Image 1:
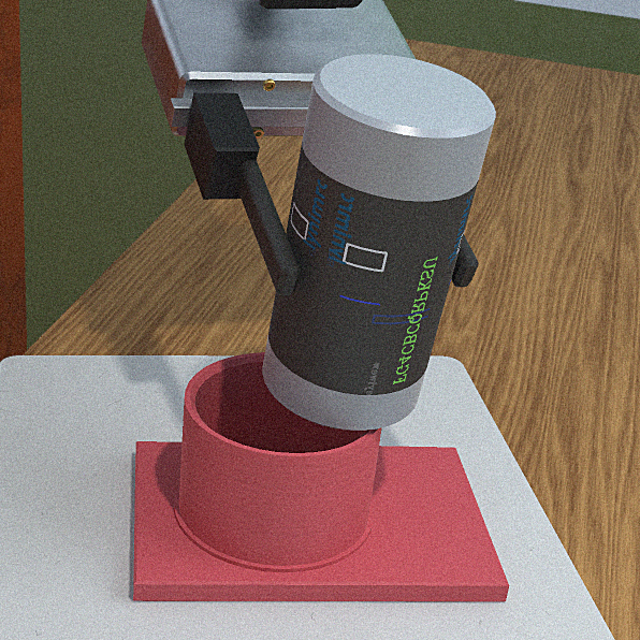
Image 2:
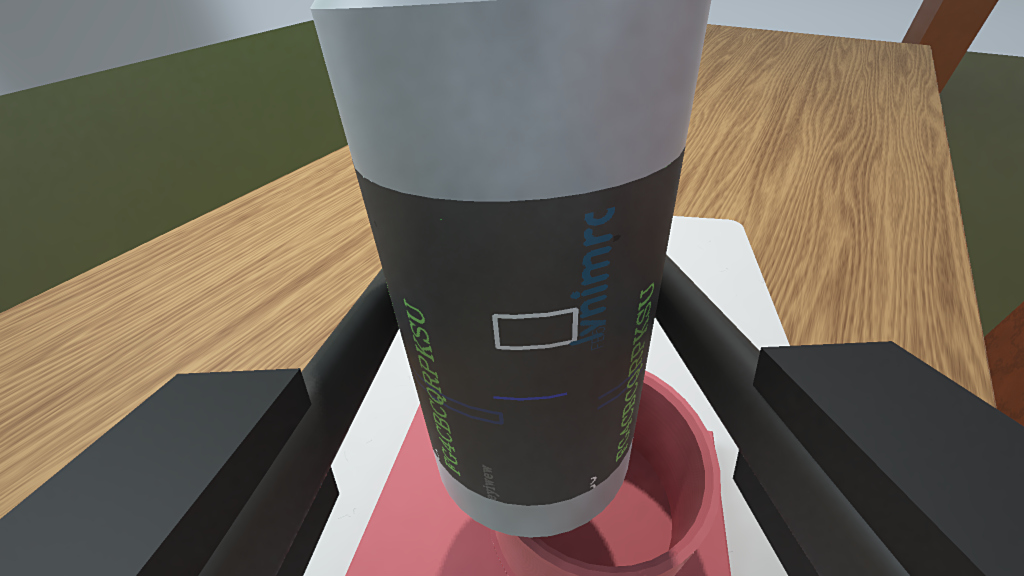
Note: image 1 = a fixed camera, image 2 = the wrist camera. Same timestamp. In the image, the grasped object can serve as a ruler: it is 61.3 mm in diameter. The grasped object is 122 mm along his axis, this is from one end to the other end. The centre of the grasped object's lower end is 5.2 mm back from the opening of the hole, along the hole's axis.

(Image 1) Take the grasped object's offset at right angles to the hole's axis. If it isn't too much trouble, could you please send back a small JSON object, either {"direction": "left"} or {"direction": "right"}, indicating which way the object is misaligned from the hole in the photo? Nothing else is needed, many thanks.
{"direction": "right"}
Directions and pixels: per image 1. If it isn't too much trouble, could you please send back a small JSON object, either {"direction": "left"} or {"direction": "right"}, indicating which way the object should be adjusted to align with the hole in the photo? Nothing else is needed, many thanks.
{"direction": "left"}
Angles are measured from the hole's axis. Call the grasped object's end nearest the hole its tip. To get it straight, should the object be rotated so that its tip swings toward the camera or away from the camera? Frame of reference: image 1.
Toward the camera
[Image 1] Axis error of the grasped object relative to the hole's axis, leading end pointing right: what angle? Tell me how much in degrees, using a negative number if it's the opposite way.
-4
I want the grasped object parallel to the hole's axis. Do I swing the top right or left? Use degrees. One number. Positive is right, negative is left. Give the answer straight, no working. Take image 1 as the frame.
-4
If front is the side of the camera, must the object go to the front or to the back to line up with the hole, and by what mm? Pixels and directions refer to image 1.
To the front, 8.9 mm.
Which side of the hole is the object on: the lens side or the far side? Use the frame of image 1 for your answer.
the far side
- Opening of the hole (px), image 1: [284, 400]
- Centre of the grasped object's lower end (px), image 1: [340, 383]
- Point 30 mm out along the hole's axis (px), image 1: [291, 331]
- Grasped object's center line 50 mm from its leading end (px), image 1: [364, 274]
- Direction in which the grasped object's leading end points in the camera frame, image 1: [-0.16, 0.79, 0.59]
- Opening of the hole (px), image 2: [598, 446]
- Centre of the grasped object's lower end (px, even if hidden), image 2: [531, 441]
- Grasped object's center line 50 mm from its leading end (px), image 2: [526, 323]
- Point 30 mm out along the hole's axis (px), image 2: [610, 396]
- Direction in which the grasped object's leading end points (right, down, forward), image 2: [0.05, 0.81, 0.58]
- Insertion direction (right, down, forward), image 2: [0.02, 0.73, 0.68]
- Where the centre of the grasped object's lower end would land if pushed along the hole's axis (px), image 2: [531, 449]
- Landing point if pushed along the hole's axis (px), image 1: [338, 395]
